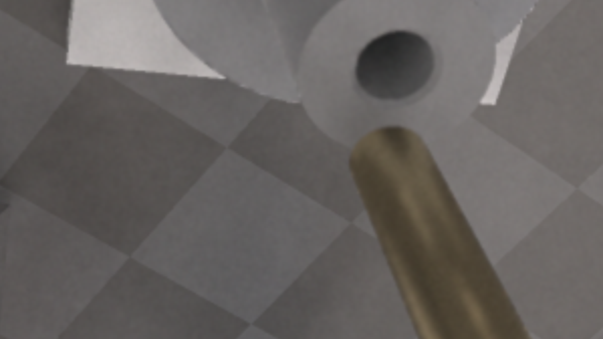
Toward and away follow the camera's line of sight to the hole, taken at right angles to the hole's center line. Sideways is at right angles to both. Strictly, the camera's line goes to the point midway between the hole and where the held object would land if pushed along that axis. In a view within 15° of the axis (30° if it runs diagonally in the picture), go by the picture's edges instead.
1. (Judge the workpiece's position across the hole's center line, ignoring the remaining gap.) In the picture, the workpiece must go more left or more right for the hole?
More right
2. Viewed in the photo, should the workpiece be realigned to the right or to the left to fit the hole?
Right
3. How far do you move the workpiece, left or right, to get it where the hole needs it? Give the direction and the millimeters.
6.5 mm right
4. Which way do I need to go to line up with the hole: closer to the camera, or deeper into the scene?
Closer to the camera.
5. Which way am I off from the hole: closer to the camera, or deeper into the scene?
Deeper into the scene.
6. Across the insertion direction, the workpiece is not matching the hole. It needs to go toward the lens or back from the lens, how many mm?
Toward the lens, 8.3 mm.
